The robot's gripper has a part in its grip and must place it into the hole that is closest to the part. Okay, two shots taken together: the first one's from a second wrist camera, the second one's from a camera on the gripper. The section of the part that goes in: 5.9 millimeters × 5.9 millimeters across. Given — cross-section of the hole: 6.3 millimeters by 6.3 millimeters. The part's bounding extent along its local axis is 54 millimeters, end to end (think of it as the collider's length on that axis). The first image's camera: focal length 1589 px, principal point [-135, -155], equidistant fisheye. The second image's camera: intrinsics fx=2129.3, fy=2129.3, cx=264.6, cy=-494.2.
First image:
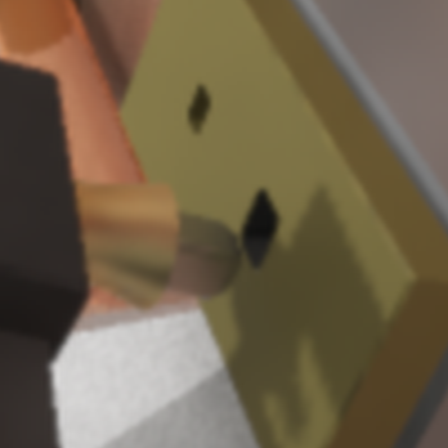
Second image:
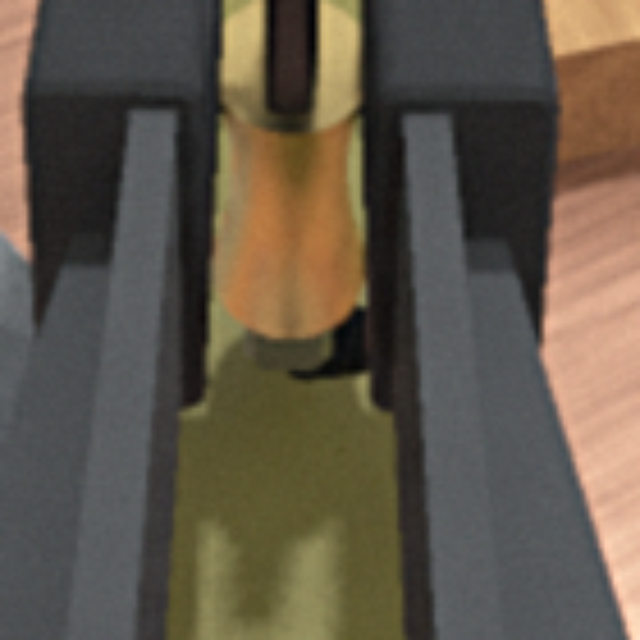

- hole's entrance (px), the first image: [259, 228]
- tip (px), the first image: [229, 264]
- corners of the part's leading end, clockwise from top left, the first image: [235, 230], [243, 261], [223, 297], [215, 266]
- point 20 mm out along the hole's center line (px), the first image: [56, 200]
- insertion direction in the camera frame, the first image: [0.96, 0.20, 0.17]
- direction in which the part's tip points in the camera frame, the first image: [0.95, 0.28, 0.11]
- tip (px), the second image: [287, 345]
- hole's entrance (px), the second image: [327, 340]
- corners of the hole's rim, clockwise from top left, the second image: [280, 307], [367, 300], [376, 375], [286, 382]
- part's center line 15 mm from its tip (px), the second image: [289, 178]
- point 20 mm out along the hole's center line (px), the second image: [318, 140]
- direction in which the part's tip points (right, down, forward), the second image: [0.00, 0.90, 0.43]
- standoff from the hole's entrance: 3 mm
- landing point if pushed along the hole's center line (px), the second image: [289, 370]
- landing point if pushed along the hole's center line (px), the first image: [254, 267]

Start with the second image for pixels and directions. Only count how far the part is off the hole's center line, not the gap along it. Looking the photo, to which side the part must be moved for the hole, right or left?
Right

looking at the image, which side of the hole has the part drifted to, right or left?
left

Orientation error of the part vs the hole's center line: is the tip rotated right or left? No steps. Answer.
left

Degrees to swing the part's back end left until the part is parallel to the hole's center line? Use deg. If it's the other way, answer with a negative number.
3

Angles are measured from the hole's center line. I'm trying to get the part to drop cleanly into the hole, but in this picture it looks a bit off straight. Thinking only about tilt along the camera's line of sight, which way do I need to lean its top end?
Toward the camera

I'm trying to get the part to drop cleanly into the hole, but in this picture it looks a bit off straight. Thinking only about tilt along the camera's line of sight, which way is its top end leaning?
Away from the camera

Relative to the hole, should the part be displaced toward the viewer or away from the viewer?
Away from the viewer

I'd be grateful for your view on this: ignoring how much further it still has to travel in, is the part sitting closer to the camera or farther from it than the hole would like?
closer

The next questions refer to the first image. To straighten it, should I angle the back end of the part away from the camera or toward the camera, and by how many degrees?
Toward the camera, 2 degrees

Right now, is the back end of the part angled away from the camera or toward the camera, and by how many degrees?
Away from the camera, 2 degrees
